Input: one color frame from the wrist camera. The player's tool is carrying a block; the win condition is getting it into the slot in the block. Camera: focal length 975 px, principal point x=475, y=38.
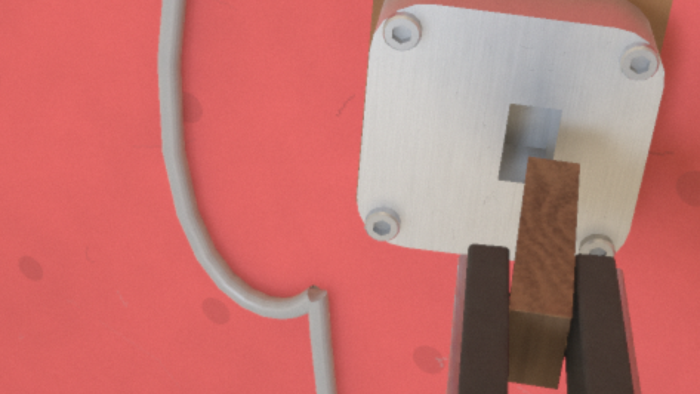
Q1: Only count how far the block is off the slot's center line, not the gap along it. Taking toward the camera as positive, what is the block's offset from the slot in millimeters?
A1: -2.3 mm

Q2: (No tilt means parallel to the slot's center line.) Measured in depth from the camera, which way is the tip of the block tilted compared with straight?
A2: Toward the camera

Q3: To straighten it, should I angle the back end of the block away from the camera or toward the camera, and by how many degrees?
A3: Toward the camera, 7 degrees

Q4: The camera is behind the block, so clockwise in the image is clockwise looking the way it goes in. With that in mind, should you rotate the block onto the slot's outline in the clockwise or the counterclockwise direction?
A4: Rotate it in the clockwise direction.

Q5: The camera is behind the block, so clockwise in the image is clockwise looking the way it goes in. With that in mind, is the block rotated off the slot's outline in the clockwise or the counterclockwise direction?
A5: It's rotated off in the counterclockwise direction.

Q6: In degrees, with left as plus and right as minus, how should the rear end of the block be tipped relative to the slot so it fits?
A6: -6°

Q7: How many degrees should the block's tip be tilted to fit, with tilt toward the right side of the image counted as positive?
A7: -6°

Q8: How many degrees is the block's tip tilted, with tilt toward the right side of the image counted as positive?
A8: 6°

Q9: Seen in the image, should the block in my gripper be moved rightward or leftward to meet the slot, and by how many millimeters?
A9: Leftward, 3.1 mm
